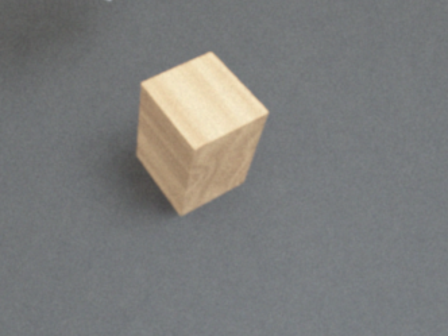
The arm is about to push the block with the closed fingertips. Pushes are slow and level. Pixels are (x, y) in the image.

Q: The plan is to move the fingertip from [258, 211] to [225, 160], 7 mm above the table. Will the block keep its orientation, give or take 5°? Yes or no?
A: No
